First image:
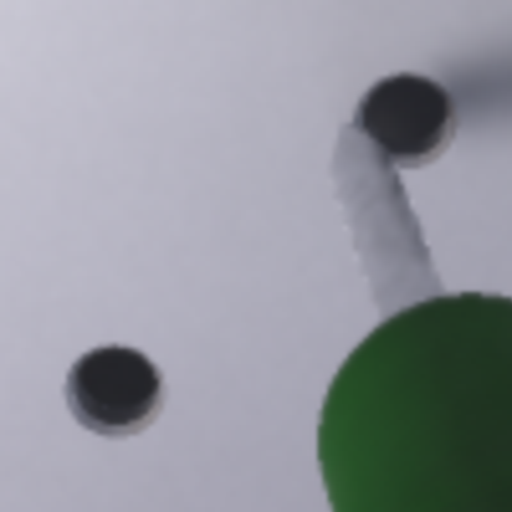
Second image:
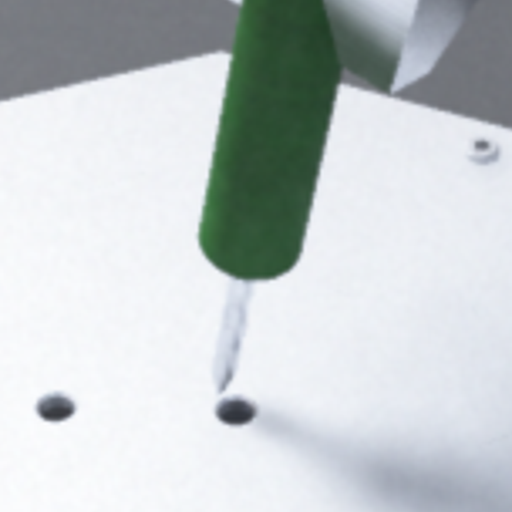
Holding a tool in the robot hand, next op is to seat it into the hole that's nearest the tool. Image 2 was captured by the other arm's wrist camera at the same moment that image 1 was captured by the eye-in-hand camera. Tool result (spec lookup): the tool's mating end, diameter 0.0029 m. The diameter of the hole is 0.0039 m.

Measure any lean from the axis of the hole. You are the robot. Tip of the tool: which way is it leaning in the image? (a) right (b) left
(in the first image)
b

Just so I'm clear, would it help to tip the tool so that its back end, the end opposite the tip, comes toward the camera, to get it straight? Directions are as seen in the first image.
No

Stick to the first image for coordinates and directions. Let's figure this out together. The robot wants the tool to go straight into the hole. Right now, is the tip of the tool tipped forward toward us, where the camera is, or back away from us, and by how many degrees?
Back away from us, 3 degrees.

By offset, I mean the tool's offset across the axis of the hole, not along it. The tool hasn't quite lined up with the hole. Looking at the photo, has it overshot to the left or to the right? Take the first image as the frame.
It has overshot to the left.
